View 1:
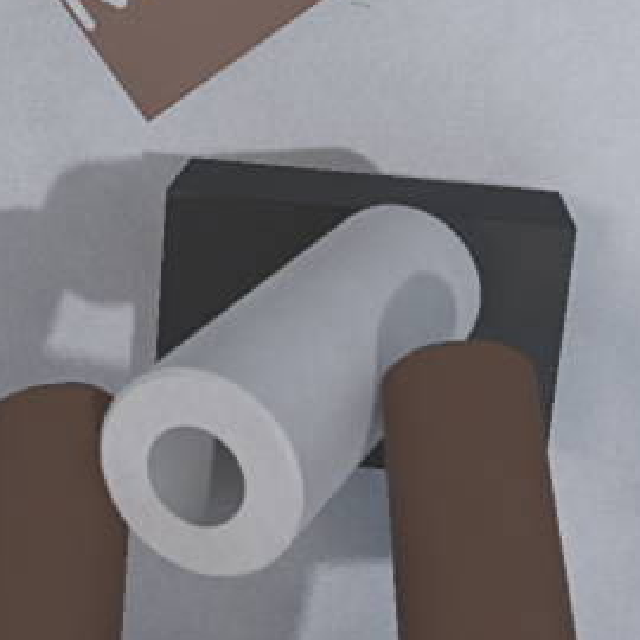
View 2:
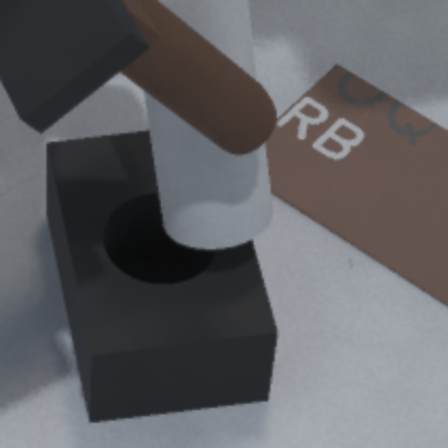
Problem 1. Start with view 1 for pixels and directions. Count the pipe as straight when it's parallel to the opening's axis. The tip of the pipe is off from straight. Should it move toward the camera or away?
away

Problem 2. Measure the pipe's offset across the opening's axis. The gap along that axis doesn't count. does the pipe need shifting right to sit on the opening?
no

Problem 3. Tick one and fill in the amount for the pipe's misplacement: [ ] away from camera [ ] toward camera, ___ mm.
Toward camera, 9 mm

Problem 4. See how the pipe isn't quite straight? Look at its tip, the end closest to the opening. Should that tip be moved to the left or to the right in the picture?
Left
